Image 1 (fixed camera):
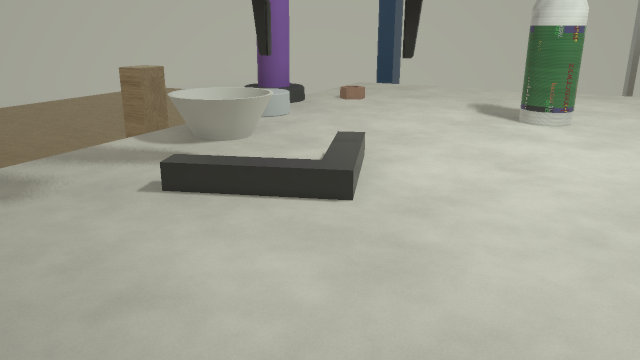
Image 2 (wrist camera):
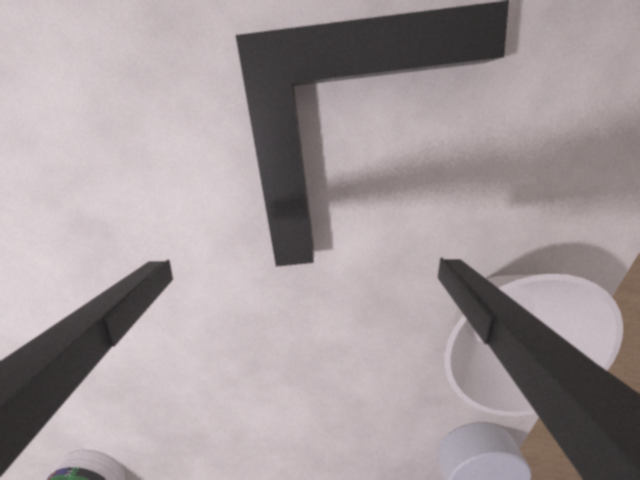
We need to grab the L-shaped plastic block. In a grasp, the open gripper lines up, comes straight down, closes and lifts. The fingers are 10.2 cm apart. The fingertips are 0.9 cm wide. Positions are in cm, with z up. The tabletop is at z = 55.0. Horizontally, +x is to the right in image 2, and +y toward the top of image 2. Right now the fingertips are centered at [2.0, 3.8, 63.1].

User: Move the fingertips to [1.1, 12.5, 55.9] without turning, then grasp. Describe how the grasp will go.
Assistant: A finger hits the L-shaped plastic block on the way in.
